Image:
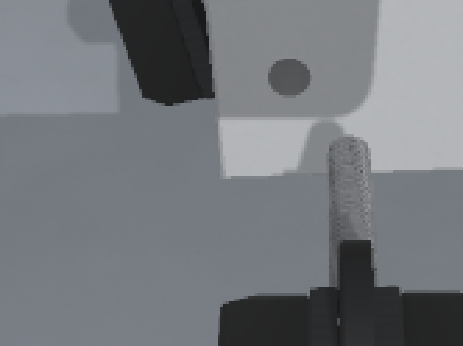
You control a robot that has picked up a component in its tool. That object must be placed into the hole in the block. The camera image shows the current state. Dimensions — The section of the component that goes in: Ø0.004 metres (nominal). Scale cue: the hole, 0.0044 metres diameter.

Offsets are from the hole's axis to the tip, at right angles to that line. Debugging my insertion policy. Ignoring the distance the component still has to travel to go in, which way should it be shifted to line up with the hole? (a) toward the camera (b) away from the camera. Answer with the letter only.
b

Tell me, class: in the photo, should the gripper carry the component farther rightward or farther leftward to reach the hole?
It should carry it farther leftward.
